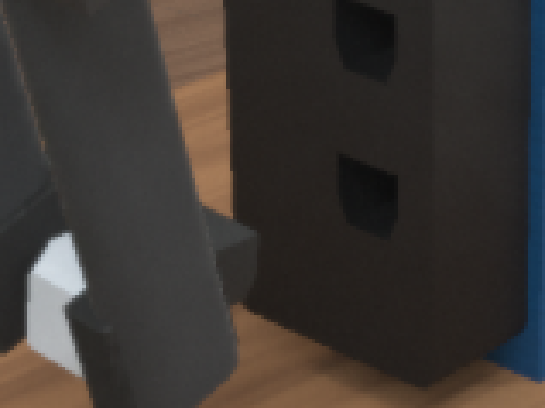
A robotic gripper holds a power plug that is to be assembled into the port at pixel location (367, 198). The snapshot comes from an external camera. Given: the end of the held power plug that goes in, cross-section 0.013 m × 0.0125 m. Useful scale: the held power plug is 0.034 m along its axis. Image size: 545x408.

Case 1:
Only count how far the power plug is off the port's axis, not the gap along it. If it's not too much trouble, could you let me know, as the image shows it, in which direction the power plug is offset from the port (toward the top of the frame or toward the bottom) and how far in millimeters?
Toward the top of the frame, 2.5 mm

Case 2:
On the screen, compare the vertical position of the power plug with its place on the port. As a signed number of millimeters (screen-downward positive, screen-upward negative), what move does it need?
+2.5 mm

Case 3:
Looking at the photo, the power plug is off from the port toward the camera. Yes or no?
Yes

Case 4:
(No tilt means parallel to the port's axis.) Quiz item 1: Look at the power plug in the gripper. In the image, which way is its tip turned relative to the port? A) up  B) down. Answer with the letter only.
B
